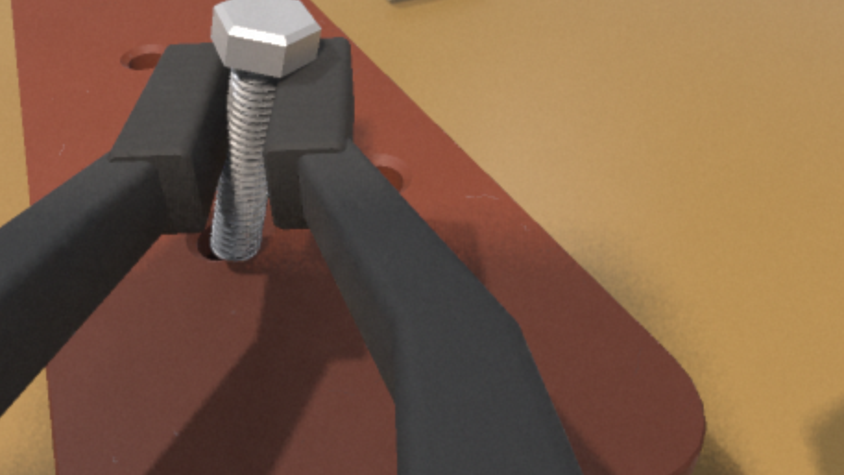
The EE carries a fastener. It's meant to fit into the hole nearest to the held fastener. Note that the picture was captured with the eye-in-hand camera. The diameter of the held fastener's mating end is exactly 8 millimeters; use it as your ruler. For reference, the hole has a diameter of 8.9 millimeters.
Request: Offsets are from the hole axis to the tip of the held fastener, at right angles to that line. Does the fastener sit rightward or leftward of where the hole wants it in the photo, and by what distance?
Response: Rightward, 2 mm

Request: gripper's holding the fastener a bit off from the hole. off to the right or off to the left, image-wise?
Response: to the right

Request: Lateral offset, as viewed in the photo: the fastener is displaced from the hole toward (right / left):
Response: Right

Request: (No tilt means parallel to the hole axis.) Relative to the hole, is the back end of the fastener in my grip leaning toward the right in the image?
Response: Yes

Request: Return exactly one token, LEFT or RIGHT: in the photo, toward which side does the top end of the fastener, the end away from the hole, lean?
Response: RIGHT

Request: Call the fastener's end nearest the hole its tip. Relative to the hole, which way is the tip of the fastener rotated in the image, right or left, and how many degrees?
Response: Left, 11 degrees

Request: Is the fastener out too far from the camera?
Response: No

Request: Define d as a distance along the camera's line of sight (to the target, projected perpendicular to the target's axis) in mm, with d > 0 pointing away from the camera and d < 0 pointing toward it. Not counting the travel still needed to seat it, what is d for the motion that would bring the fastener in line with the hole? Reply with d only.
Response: 5

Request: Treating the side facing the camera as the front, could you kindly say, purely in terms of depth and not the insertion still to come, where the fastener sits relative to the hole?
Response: In front of it
